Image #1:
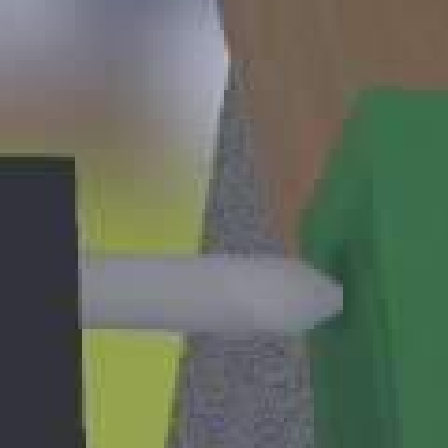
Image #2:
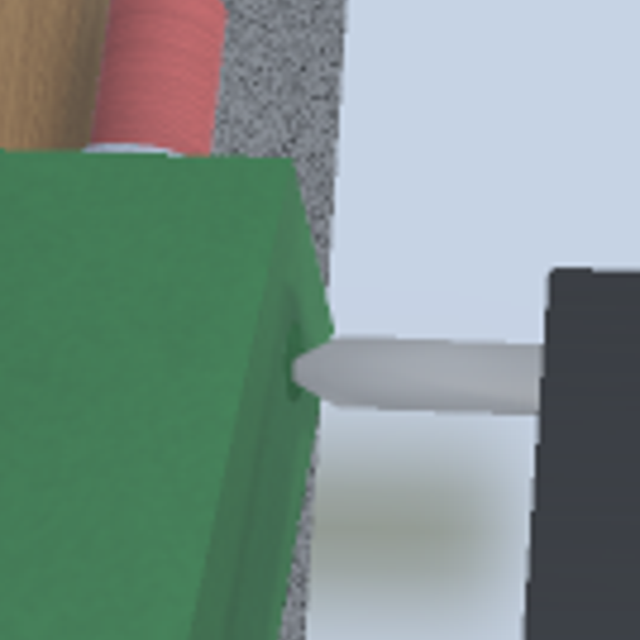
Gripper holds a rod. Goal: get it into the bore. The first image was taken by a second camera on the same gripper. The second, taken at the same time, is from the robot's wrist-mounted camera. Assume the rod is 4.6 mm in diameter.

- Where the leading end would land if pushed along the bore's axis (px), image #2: (293, 369)
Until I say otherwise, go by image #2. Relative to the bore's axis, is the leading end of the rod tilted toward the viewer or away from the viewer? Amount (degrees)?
Toward, 1°
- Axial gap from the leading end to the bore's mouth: 0.2 mm
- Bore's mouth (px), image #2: (295, 361)
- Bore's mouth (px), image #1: (342, 289)
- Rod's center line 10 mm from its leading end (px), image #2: (454, 376)
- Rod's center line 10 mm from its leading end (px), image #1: (171, 291)
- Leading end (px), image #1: (340, 298)
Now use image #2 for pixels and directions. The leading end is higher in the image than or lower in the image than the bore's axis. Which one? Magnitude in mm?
Lower, 0.5 mm
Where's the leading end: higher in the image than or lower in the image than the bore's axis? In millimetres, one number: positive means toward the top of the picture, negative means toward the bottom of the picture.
-0.5
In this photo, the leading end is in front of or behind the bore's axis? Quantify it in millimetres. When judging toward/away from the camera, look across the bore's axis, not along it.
In front, 0.3 mm
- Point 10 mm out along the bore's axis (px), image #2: (452, 366)
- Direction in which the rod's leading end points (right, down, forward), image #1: [1.00, 0.04, 0.05]
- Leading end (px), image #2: (296, 369)
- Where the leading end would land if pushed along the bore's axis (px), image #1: (343, 298)
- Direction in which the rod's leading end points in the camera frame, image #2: [-1.00, -0.04, -0.05]
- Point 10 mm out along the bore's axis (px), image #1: (173, 285)
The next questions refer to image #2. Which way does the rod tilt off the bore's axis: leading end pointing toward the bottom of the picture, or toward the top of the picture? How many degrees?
Up, 1°
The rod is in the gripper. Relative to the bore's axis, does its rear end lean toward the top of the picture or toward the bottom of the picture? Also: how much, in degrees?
Down, 1°
